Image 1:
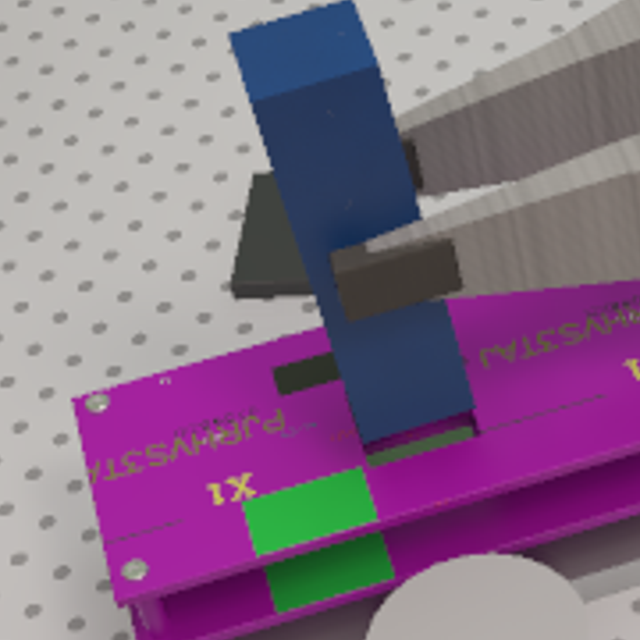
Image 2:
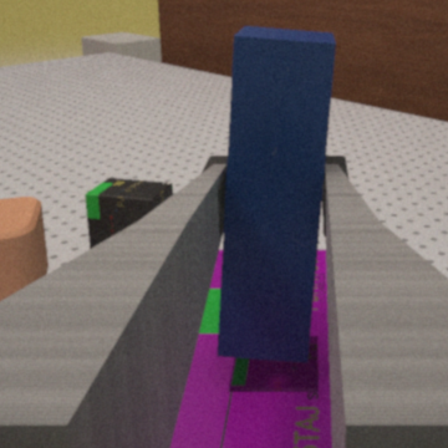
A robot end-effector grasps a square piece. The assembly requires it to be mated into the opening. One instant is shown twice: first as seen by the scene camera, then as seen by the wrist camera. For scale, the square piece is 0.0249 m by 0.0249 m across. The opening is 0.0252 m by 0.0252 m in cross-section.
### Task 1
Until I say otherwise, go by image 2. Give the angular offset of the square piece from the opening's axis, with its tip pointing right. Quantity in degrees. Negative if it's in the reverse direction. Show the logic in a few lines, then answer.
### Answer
Tip at (265, 332)
50 mm back along its center line: (277, 171)
If it were straight, that would be at (262, 172)
The difference has a component of 14.9 px right
At about 3.64 px/mm, that's 14.9 / 3.64 = 4.1 mm
Its back end leans asin(4.1 / 50) = 5° that way, so its tip points left
So: -5

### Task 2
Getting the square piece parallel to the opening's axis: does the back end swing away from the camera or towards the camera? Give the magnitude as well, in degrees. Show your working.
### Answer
Tip at (265, 332)
50 mm back along its center line: (277, 171)
If it were straight, that would be at (262, 172)
The difference has a component of 1.3 px away from the camera
At about 1.28 px/mm, that's 1.3 / 1.28 = 1.0 mm
Its back end leans asin(1.0 / 50) = 1° that way, so its tip points towards the camera
So: Towards, 1°

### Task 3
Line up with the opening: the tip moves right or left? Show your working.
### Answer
Tip at (265, 332), opening at (275, 362)
Gap along the axis ≈ 10.0 mm
Pushed straight in, it lands at (266, 362)
Its miss has a component of 9.5 px left
Scale that way ≈ 3.37 px/mm
Offset = 9.5 / 3.37 = 2.8 mm
So: Right

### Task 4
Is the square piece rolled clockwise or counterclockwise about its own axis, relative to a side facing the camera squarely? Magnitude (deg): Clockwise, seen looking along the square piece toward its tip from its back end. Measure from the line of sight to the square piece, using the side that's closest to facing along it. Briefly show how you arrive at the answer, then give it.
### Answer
Across its tip, its midline runs from (223, 329) to (308, 335)
Square to the camera, that would run from (223, 330) to (308, 335)
So it's rolled about 2° clockwise
So: Clockwise, 2°

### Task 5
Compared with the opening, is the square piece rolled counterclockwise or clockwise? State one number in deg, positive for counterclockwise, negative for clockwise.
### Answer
0
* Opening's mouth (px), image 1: (412, 412)
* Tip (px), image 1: (407, 389)
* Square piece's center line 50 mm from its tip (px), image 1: (350, 206)
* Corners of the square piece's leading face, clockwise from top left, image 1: (339, 371), (449, 337), (476, 407), (363, 443)
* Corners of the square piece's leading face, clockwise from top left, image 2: (229, 306), (308, 312), (307, 362), (216, 356)
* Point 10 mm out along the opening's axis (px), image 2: (275, 332)
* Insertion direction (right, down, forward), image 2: [0.00, 0.97, 0.24]
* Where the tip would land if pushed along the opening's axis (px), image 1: (415, 421)

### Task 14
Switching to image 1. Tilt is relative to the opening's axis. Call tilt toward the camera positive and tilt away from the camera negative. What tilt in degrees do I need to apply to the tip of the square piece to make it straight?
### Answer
-5°

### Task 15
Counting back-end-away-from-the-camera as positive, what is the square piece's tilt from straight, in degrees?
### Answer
5 degrees
